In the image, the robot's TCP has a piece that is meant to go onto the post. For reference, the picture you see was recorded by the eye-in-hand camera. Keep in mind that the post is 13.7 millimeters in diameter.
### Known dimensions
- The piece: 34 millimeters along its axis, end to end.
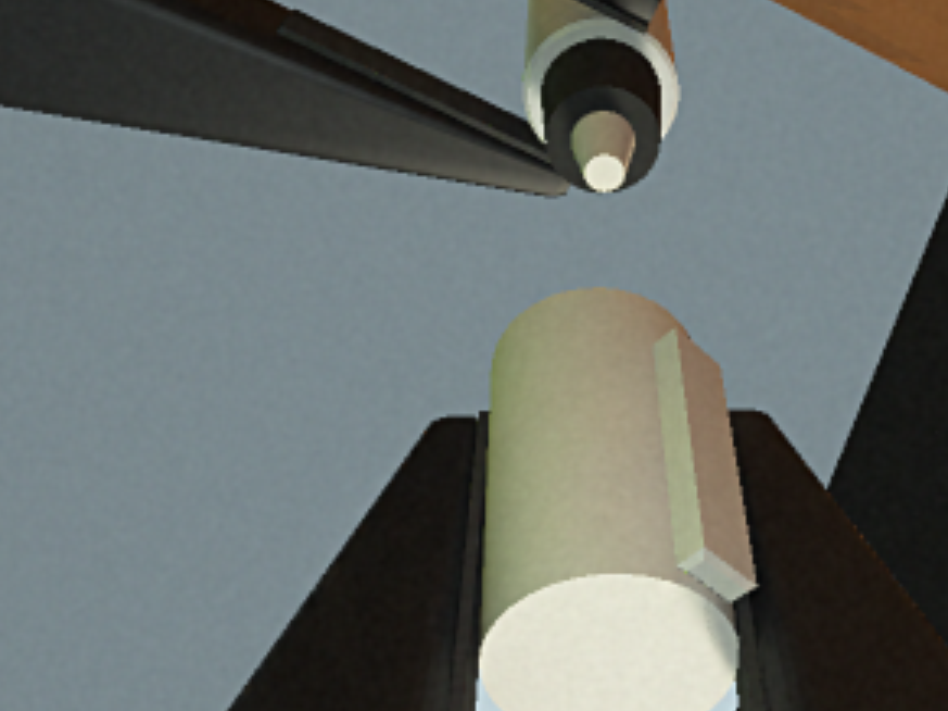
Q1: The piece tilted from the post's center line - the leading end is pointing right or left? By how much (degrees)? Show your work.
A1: Leading end at (594, 371)
30 mm back along its center line: (608, 626)
If it were straight, that would be at (601, 617)
The difference has a component of 6.5 px right
At about 13.94 px/mm, that's 6.5 / 13.94 = 0.5 mm
Its back end leans asin(0.5 / 30) = 1° that way, so its leading end points left
Answer: 1 deg left
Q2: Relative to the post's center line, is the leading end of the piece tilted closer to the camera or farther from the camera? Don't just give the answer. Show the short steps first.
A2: If it were straight, the piece would be seen about 36° from end-on
It's seen about 38° from end-on
Its back end leans 38 - 36 = 2° farther from the camera, so its leading end points closer to the camera
Answer: Closer
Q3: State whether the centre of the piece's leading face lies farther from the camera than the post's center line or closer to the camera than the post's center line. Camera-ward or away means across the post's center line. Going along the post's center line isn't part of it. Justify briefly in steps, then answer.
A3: Leading end at (594, 371), post at (604, 173)
Gap along the axis ≈ 28.6 mm
Pushed straight on, it lands at (590, 212)
Its miss has a component of 38.1 px farther from the camera
Scale that way ≈ 8.69 px/mm
Offset = 38.1 / 8.69 = 4.4 mm
Answer: Farther
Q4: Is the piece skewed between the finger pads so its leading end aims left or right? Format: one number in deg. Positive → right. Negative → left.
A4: -1
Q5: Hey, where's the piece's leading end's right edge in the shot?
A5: (697, 367)
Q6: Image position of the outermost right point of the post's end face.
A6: (624, 173)
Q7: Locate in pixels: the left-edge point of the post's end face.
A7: (584, 174)
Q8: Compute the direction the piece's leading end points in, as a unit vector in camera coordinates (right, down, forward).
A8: [-0.06, -0.67, 0.74]
